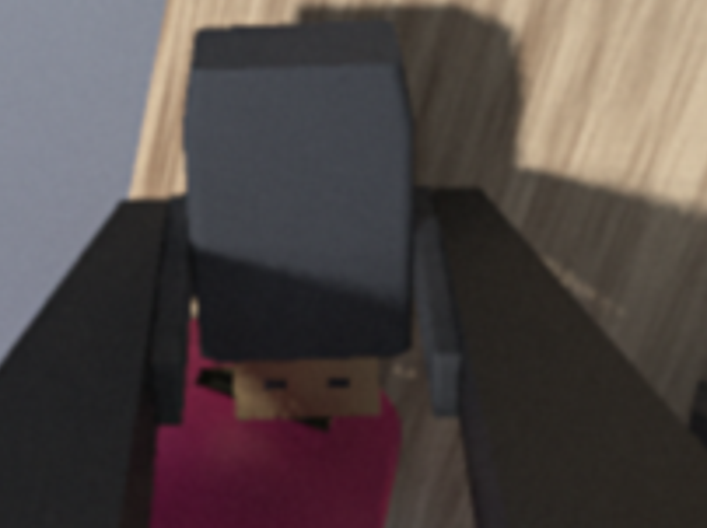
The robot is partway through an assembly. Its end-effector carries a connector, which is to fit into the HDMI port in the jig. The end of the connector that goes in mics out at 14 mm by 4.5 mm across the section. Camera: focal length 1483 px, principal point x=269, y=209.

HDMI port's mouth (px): x=265, y=394
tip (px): x=307, y=404
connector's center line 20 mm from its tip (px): x=301, y=234
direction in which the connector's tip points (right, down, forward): [0.04, 0.86, 0.51]
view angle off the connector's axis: 51.8°
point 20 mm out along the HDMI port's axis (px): x=323, y=236
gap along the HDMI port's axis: 2.3 mm
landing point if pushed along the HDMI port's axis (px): x=300, y=421
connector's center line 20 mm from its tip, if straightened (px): x=369, y=242
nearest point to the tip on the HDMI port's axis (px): x=271, y=377
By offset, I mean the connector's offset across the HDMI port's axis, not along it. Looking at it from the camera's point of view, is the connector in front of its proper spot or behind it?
front
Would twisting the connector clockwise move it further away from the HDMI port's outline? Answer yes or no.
No
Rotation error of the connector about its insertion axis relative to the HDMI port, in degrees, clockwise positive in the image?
-12.0
